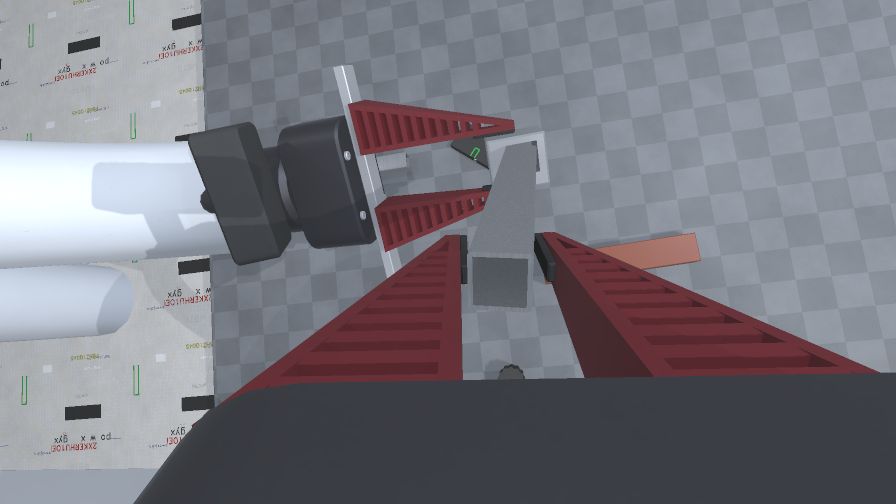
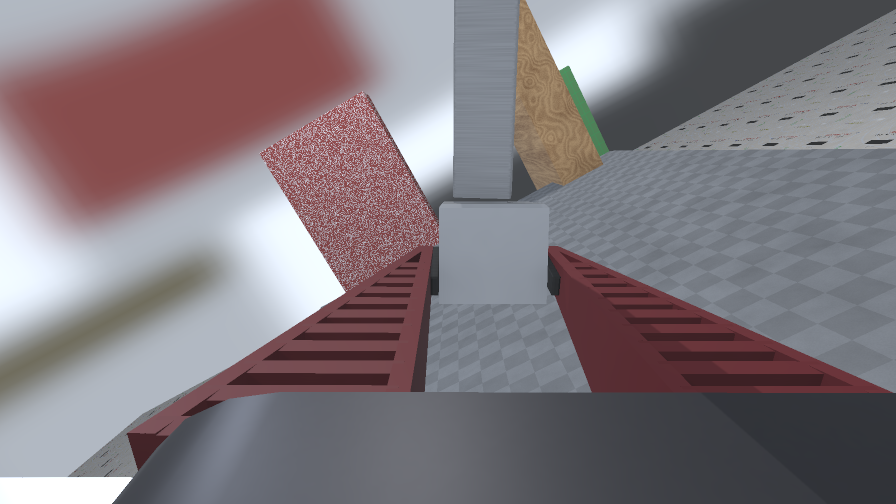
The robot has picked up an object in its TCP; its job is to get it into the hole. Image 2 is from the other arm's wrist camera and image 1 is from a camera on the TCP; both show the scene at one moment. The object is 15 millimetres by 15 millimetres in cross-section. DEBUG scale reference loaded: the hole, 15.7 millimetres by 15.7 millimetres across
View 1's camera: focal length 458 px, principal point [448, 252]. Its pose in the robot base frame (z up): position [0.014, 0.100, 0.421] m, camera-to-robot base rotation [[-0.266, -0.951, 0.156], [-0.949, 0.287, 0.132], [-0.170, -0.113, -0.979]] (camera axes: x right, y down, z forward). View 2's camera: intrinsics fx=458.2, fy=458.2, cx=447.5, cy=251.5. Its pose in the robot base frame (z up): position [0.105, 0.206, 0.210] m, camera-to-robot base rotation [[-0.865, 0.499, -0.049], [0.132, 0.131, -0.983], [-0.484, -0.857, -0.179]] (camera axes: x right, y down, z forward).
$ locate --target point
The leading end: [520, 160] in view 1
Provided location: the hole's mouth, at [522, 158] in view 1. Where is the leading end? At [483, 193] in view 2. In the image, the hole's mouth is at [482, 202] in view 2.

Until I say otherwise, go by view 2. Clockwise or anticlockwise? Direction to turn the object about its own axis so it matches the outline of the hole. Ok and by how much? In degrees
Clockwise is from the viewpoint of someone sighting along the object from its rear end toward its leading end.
Anticlockwise, 9°

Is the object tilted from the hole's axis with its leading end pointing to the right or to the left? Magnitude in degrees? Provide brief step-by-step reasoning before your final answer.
Leading end at [483, 193]
30 mm back along its center line: [486, 75]
If it were straight, that would be at [484, 78]
The difference has a component of 1.6 px to the right
At about 3.88 px/mm, that's 1.6 / 3.88 = 0.4 mm
Its rear end leans asin(0.4 / 30) = 1° that way, so its leading end points to the left
So: Left, 1°

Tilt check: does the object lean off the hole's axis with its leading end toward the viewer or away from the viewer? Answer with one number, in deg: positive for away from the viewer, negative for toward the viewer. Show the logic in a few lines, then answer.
If it were straight, the object would be seen about 90° from end-on
It's seen about 80° from end-on
Its rear end leans 90 - 80 = 10° toward the viewer, so its leading end points away from the viewer
So: 10

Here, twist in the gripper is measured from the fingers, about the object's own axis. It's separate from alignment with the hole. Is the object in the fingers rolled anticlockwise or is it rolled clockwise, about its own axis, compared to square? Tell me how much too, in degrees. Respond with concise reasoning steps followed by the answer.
Across its leading end, its midline runs from [456, 192] to [511, 194]
Square in the fingers, that would run from [456, 192] to [511, 194]
So it's rolled about 0°
So: 0°
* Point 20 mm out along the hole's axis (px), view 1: [528, 166]
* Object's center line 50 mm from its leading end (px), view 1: [516, 187]
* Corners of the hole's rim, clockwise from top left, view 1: [505, 146], [536, 140], [540, 171], [509, 176]
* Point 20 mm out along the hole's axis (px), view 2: [482, 127]
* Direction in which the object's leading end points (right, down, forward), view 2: [0.00, 0.96, 0.29]
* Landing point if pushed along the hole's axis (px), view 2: [483, 202]
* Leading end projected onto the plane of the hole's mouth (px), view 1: [520, 159]

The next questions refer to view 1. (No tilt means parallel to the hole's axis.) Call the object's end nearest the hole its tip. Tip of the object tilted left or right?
Right

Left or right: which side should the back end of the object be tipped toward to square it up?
Right
